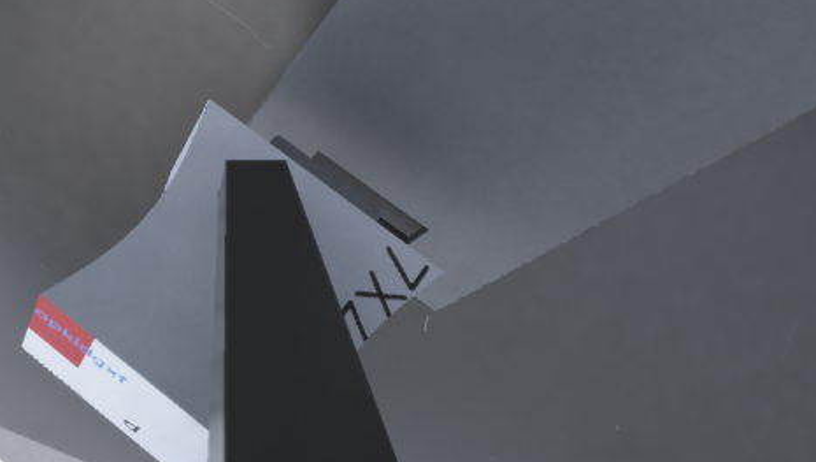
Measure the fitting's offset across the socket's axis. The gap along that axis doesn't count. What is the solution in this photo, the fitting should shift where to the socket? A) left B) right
B
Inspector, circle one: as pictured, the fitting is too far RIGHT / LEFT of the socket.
Left
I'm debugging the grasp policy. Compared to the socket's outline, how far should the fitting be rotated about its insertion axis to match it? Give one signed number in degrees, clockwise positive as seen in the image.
3°
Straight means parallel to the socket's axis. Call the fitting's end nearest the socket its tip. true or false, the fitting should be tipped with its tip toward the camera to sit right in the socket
true
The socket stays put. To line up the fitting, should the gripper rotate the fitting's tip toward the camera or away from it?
Rotate the tip 2° toward the camera.
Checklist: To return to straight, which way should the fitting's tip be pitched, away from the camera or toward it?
The tip should be pitched 2° toward the camera.
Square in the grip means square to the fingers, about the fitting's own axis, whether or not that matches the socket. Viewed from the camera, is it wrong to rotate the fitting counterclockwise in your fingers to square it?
No
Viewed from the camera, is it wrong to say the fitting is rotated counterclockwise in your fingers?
Yes
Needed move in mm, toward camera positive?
-9 mm
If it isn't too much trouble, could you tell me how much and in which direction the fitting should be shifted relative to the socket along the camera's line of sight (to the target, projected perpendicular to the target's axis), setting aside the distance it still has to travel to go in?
9 mm away from the camera
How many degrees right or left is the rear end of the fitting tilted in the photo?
2° left.
